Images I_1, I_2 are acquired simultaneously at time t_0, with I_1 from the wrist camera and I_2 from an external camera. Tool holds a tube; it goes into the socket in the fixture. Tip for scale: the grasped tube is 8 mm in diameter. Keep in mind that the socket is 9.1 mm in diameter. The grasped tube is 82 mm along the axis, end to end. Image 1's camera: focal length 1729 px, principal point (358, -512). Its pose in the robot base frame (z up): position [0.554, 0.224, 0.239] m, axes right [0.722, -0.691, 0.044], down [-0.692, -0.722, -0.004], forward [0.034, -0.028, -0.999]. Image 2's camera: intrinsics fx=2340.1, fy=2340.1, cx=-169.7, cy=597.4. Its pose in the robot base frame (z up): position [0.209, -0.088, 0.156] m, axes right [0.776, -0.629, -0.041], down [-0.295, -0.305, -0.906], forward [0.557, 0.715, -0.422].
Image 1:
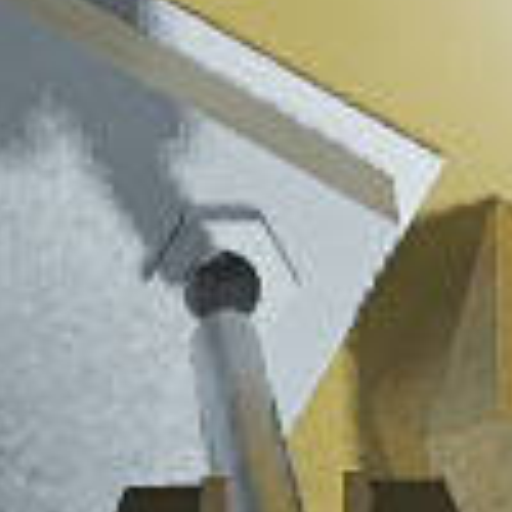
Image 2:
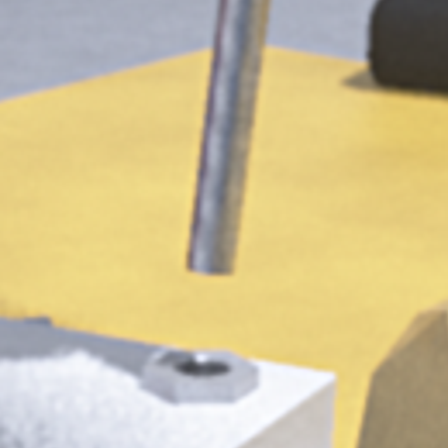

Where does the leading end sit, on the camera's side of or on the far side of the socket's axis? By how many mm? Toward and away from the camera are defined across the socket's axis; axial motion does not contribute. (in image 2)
0.9 mm to the far side
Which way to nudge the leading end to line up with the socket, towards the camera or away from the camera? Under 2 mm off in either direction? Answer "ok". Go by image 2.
ok
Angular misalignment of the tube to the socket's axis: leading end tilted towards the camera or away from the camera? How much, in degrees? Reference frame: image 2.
7 deg towards
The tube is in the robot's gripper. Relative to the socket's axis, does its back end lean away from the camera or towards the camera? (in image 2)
away
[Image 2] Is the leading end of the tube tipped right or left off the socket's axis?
left
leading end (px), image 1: (224, 346)
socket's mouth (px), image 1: (221, 289)
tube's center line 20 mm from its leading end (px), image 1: (238, 417)
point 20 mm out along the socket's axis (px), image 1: (215, 372)
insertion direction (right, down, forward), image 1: [-0.04, 0.00, 1.00]
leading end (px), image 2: (209, 270)
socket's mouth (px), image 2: (202, 366)
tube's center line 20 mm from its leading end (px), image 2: (225, 145)
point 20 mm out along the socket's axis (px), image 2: (205, 248)
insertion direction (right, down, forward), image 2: [0.04, 0.91, 0.42]
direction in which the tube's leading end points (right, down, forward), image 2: [-0.08, 0.95, 0.32]
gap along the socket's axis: 15.9 mm
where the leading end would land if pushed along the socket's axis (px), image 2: (207, 364)
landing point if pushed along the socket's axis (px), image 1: (228, 282)
